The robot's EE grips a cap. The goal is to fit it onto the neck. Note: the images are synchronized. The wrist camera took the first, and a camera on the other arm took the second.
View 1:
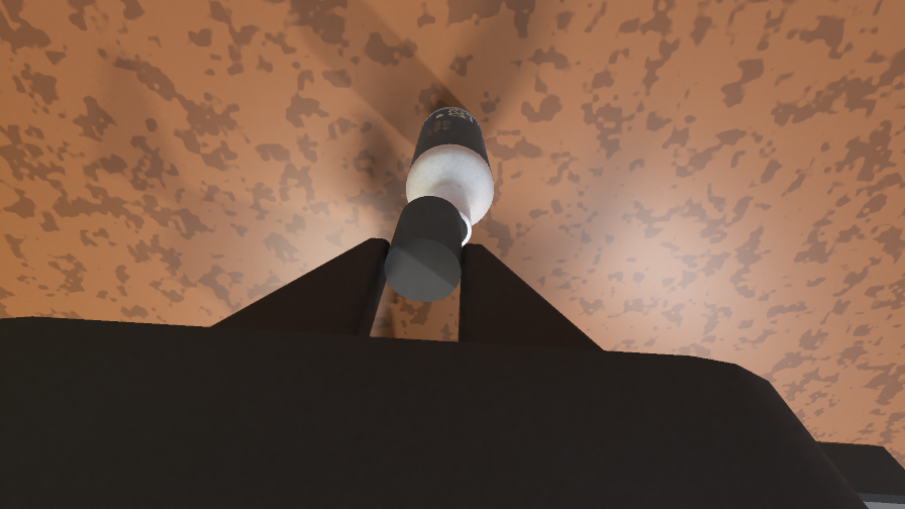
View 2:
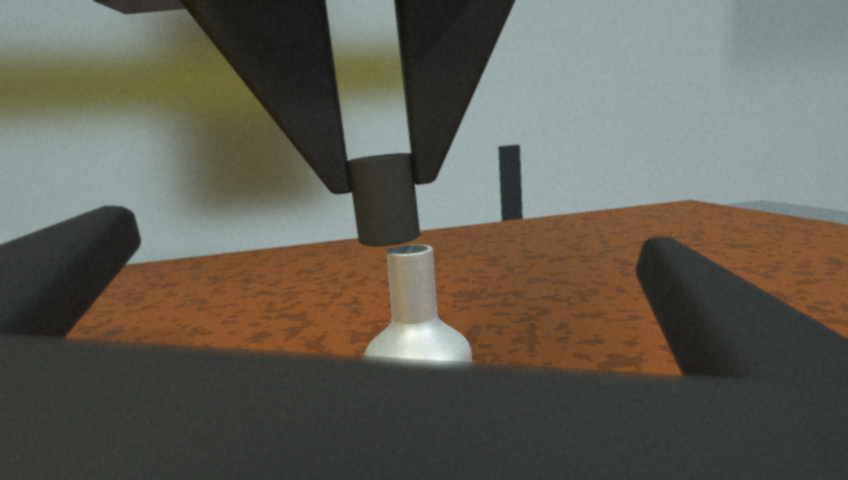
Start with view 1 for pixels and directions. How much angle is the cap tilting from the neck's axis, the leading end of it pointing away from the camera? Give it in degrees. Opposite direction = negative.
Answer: -2
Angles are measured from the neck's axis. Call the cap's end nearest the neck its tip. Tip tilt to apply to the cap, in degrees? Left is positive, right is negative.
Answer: +2°
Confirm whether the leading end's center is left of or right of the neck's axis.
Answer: left
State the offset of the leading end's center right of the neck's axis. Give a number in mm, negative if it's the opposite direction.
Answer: -4
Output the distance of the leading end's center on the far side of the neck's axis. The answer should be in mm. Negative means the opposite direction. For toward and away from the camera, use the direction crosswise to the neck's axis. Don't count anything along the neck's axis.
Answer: -3
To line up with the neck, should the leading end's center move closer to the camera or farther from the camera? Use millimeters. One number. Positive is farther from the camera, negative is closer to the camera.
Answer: 3
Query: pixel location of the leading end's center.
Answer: (431, 224)
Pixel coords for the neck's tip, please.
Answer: (449, 230)
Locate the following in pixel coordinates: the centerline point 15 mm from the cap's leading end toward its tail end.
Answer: (424, 260)
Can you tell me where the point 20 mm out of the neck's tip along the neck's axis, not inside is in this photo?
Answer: (448, 277)
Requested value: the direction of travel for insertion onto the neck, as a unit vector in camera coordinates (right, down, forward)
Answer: [0.00, -0.51, 0.86]
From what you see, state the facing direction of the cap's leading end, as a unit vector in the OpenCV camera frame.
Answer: [0.04, -0.53, 0.85]
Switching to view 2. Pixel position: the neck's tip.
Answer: (409, 249)
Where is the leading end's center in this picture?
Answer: (389, 238)
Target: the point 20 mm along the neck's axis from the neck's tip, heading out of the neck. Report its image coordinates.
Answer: (402, 163)
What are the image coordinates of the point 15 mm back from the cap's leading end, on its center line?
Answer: (381, 175)
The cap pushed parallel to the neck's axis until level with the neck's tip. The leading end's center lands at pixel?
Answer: (390, 248)
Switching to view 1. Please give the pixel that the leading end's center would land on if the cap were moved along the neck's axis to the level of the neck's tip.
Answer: (431, 220)
